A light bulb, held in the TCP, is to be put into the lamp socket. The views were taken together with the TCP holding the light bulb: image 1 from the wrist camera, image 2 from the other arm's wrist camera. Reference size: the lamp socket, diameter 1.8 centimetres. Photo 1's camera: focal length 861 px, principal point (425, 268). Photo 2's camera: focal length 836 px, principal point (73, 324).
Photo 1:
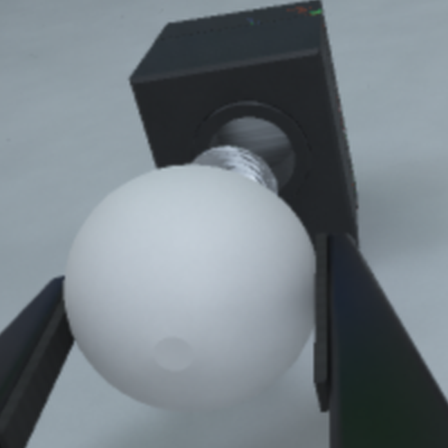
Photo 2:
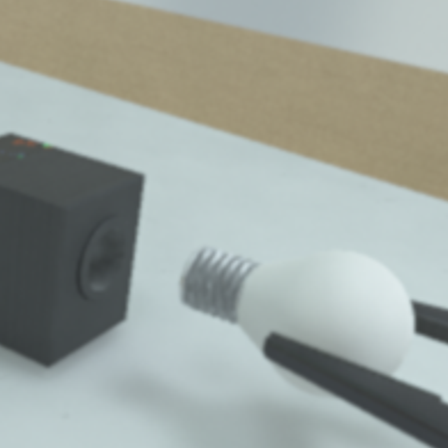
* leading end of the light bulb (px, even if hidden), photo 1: (231, 188)
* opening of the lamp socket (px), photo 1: (251, 159)
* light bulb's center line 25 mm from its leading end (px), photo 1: (210, 249)
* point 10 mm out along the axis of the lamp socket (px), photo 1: (247, 177)
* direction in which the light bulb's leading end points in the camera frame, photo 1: [-0.07, -0.45, 0.89]
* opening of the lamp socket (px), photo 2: (107, 259)
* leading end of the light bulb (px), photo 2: (195, 275)
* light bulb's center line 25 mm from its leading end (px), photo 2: (284, 307)
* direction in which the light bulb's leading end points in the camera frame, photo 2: [-0.79, -0.33, 0.52]
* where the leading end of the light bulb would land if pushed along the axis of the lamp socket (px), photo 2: (108, 244)
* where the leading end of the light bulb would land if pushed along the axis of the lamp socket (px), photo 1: (243, 137)
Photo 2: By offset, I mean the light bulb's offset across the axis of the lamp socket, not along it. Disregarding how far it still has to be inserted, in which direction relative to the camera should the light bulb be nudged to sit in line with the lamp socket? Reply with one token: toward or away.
away
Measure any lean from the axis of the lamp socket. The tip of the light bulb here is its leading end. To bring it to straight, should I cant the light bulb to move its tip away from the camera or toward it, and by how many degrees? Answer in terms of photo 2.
Tip toward the camera, 2°
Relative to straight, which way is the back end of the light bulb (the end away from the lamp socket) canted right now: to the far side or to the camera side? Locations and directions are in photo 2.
Camera side
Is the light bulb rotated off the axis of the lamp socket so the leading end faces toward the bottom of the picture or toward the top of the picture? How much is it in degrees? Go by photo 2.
down, 1°
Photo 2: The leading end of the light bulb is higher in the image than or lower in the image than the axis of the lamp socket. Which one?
higher
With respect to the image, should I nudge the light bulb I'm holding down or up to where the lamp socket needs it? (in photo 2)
down
